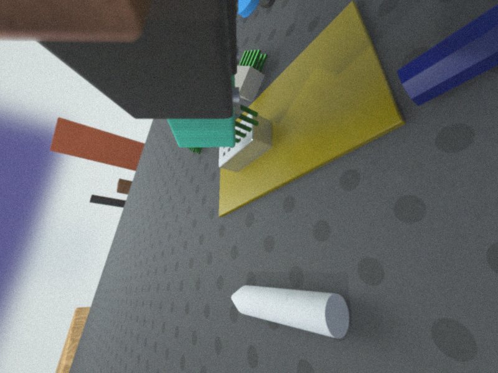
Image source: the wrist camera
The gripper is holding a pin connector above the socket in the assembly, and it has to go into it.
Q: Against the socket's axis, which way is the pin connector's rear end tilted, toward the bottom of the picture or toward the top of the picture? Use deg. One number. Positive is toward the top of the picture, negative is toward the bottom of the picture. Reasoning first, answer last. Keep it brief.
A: Leading end at (244, 131)
10 mm back along its center line: (226, 123)
If it were straight, that would be at (226, 123)
The difference has a component of 0.0 px toward the top of the picture
At about 2.25 px/mm, that's 0.0 / 2.25 = 0.0 mm
Its rear end leans asin(0.0 / 10) = 0° that way
So: 0
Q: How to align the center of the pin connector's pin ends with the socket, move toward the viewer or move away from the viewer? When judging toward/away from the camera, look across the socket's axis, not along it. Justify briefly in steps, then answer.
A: Leading end at (244, 131), socket at (233, 141)
Gap along the axis ≈ 2.8 mm
Pushed straight in, it lands at (249, 133)
Its miss has a component of 11.3 px toward the viewer
Scale that way ≈ 0.9 px/mm
Offset = 11.3 / 0.9 = 12.6 mm
So: away
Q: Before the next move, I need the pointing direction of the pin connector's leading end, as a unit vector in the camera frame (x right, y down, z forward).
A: [0.81, 0.24, 0.54]
